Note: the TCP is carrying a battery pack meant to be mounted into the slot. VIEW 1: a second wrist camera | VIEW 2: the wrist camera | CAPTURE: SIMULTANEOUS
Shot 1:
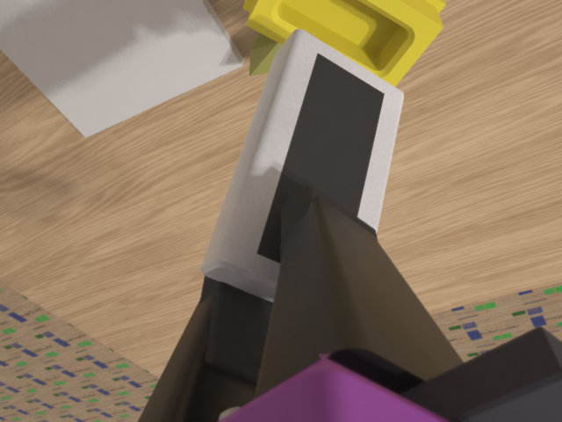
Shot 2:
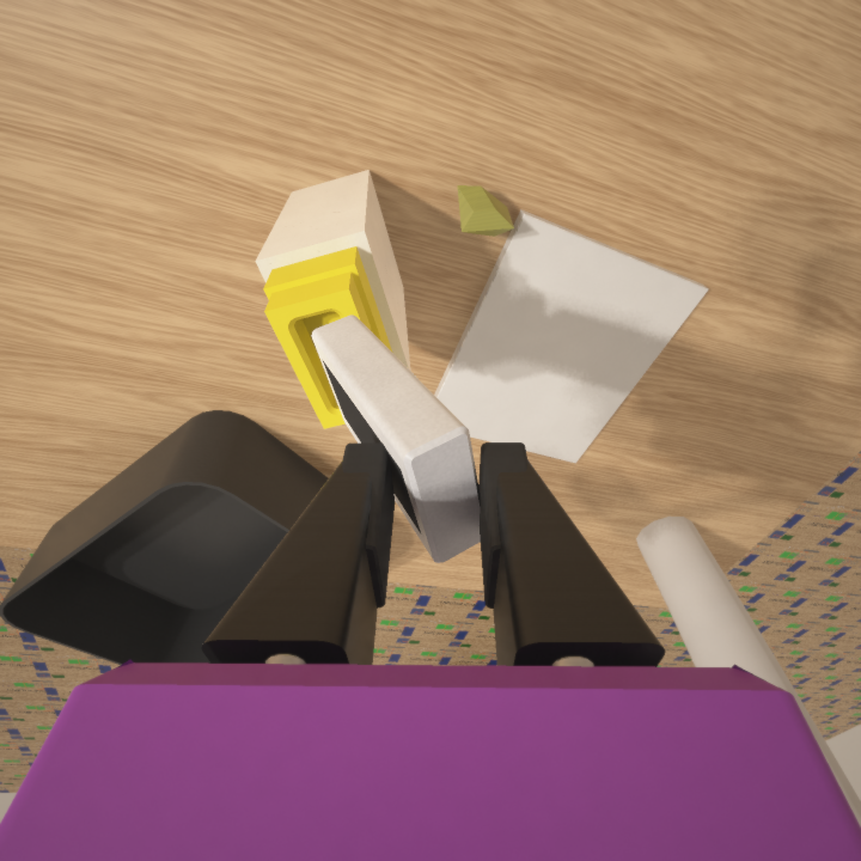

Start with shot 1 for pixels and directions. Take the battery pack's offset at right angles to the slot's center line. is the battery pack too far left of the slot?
yes
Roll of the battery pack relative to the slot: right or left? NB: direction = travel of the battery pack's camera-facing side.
Right
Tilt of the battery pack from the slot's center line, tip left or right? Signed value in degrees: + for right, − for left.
13.7
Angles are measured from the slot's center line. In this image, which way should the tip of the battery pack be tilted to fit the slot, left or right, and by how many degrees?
Left, 13.7 degrees
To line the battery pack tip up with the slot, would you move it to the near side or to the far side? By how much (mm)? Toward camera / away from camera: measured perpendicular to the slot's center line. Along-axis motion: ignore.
Near side, 7.6 mm
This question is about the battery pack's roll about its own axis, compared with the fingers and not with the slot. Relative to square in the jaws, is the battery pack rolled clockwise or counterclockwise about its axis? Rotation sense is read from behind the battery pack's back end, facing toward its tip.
Counterclockwise
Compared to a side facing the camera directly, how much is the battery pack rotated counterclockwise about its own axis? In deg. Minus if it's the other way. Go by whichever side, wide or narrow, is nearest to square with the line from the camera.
-23.9
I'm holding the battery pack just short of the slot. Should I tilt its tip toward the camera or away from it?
Away from the camera.
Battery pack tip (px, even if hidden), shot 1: (340, 72)
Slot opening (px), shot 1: (343, 26)
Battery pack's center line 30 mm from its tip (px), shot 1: (315, 164)
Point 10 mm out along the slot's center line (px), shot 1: (344, 42)
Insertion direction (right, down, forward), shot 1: [0.07, -0.71, 0.70]
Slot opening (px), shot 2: (335, 366)
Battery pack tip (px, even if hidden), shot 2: (350, 372)
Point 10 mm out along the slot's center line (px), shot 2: (332, 383)
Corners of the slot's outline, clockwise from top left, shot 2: (290, 324), (336, 311), (373, 403), (333, 413)
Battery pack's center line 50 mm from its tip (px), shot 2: (421, 464)
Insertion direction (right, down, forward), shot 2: [-0.08, -0.64, 0.76]
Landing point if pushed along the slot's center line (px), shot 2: (351, 352)
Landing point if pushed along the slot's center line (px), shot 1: (340, 52)
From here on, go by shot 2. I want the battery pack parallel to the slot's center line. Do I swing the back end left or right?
Left
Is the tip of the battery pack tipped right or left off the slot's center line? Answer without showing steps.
Left
